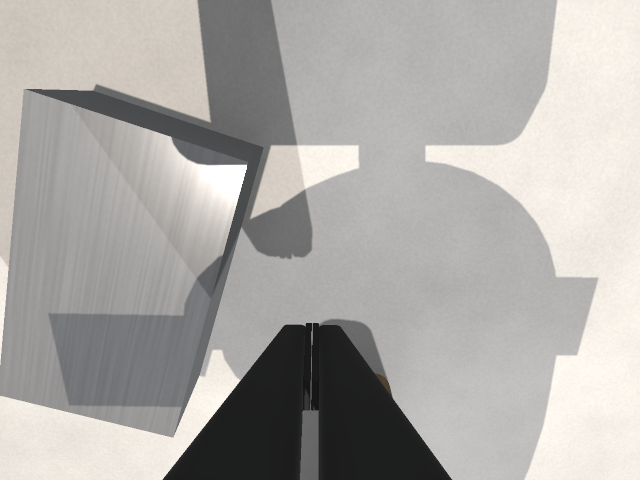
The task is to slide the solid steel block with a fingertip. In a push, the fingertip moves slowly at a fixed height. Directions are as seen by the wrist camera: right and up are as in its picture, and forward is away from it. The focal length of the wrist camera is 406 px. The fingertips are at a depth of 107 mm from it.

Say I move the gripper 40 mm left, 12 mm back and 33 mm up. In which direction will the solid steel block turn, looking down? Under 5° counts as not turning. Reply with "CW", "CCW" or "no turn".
CCW

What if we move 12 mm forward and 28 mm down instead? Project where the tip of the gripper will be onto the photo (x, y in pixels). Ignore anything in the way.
[312, 419]

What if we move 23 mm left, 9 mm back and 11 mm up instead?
[216, 297]

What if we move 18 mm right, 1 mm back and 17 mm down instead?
[379, 402]
